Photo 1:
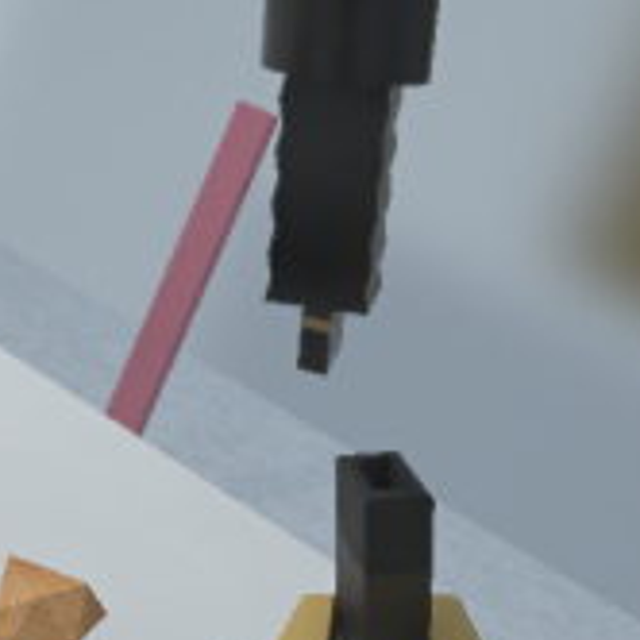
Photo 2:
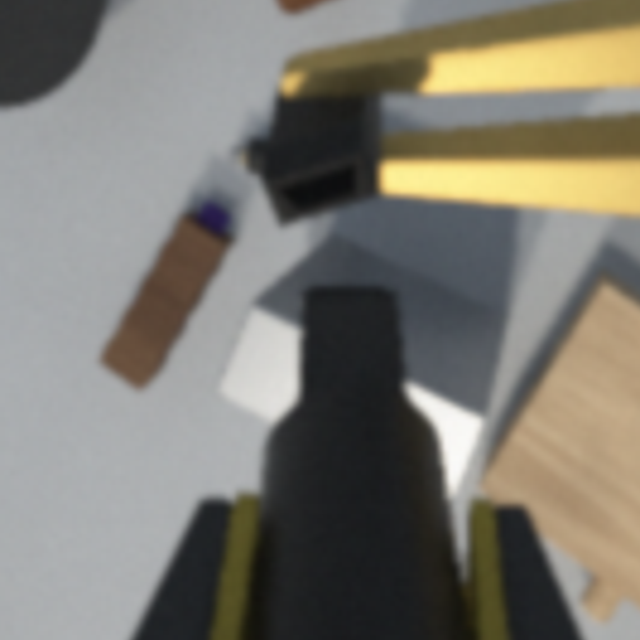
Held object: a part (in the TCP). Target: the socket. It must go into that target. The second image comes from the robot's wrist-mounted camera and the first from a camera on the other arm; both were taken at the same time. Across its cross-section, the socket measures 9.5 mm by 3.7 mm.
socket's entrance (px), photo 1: (383, 473)
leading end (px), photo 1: (318, 360)
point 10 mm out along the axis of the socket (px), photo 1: (384, 369)
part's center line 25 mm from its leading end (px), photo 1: (346, 63)
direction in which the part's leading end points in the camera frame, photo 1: [-0.11, 0.92, 0.37]
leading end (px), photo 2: (347, 298)
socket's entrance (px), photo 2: (321, 189)
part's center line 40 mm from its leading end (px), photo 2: (358, 616)
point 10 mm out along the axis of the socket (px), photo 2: (316, 242)
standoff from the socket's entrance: 11.6 mm
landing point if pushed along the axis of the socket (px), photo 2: (350, 232)
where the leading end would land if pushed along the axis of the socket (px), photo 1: (319, 484)

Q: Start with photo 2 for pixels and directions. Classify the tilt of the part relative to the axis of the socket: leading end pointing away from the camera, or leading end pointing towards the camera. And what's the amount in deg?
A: away, 5.9 deg

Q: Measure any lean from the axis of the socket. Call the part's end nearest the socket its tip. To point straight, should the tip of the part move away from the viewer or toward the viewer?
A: toward

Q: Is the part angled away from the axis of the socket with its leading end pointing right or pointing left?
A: left

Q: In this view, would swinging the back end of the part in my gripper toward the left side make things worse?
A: No

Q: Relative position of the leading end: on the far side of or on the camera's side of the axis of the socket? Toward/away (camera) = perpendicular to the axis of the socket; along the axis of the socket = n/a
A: far side

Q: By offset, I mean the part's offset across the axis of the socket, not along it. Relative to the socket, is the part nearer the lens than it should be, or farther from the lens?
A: Farther

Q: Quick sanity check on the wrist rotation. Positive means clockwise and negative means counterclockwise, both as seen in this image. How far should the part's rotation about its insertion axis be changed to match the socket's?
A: -21.1°

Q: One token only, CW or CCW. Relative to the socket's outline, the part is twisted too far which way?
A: CW

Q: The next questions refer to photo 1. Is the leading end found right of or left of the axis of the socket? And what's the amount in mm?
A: left, 5.8 mm

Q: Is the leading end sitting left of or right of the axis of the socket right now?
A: left
